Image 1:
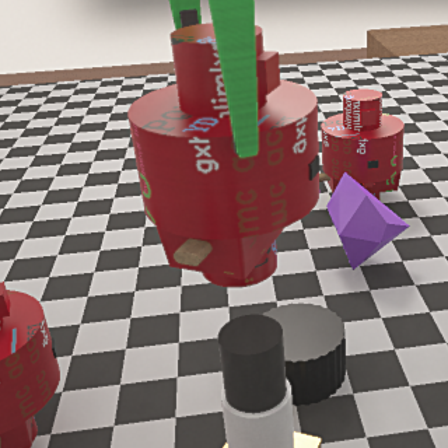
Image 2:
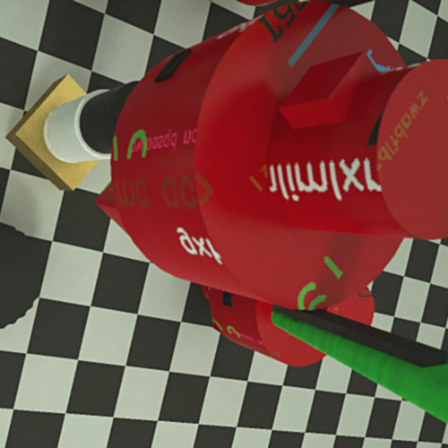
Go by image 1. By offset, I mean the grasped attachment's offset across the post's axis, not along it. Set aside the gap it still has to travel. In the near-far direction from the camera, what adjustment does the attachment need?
Move it nearer the camera.

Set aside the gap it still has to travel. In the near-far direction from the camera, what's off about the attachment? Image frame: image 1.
It's too far from the camera.

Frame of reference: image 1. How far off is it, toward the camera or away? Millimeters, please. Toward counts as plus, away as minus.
-18.8 mm

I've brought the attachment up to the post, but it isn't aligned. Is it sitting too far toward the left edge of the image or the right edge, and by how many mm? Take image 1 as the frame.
The left edge, 1.4 mm

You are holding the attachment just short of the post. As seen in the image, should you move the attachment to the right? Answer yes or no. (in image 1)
Yes

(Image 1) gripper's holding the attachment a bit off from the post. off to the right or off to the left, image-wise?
to the left
